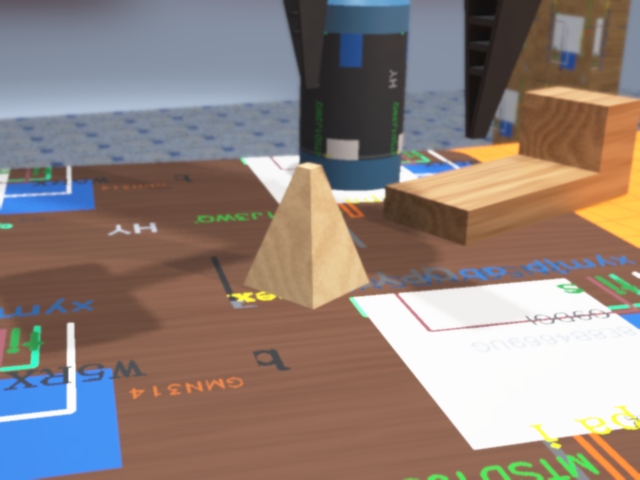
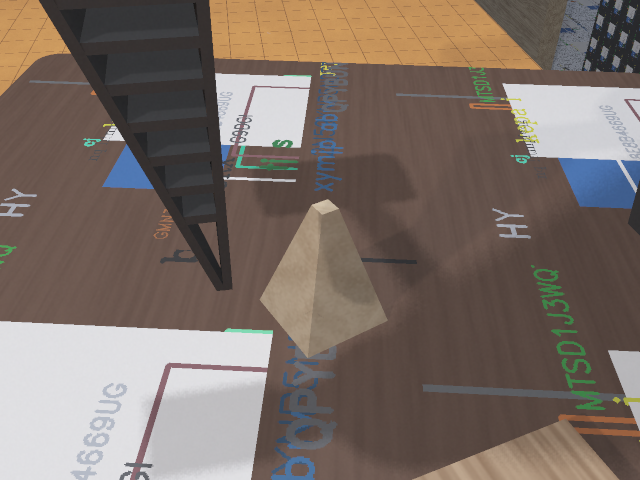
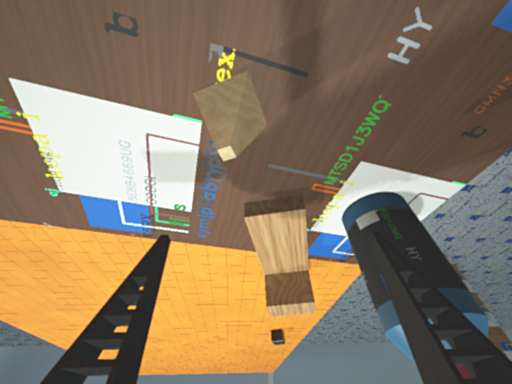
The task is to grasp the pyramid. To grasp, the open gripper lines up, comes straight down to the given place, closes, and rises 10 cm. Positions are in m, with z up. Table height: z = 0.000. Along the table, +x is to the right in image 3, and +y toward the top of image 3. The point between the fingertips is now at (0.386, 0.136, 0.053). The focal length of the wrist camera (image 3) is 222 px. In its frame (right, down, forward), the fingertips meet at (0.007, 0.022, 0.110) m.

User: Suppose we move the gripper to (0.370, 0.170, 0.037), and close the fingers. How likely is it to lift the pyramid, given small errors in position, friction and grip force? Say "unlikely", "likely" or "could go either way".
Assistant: could go either way

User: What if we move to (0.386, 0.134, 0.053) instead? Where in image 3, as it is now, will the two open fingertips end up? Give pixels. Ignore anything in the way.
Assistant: (170, 240) and (367, 237)

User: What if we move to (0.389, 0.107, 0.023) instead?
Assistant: (197, 224) and (342, 222)
